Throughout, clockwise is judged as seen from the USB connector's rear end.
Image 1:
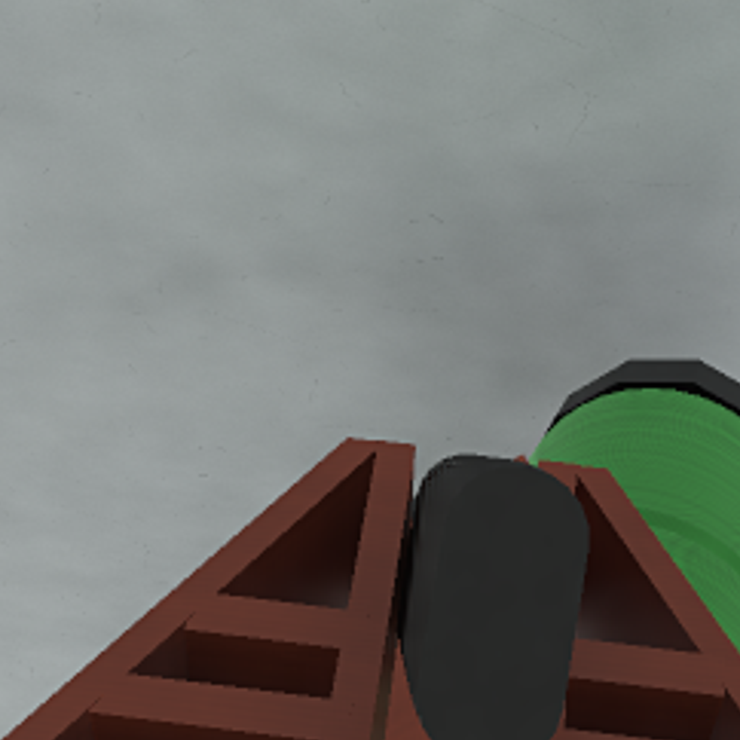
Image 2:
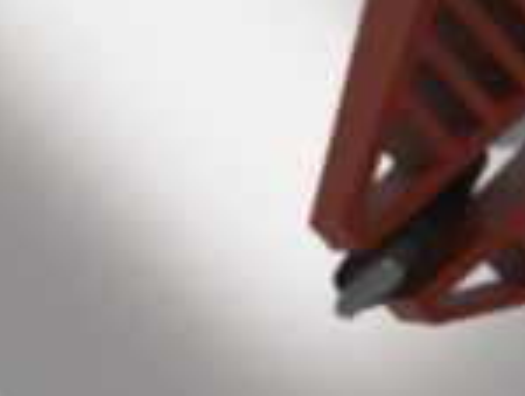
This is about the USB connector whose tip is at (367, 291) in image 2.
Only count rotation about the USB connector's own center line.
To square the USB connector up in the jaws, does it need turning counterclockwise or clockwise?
counterclockwise
